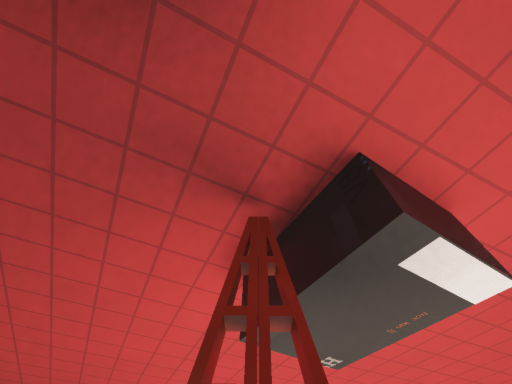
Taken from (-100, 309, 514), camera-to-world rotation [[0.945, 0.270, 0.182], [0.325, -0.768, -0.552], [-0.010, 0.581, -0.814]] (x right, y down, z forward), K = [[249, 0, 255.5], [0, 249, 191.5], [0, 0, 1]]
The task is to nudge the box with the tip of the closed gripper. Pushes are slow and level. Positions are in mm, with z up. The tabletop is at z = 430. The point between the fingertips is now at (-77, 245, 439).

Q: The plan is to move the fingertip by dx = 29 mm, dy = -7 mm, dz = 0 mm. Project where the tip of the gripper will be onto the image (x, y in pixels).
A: (315, 248)

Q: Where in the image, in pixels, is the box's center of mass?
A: (347, 276)

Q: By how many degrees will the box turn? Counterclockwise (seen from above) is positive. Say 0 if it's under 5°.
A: 0

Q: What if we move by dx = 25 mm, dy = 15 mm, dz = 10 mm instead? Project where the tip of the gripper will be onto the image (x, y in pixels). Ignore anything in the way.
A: (338, 226)

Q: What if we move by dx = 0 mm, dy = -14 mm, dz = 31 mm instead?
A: (244, 312)
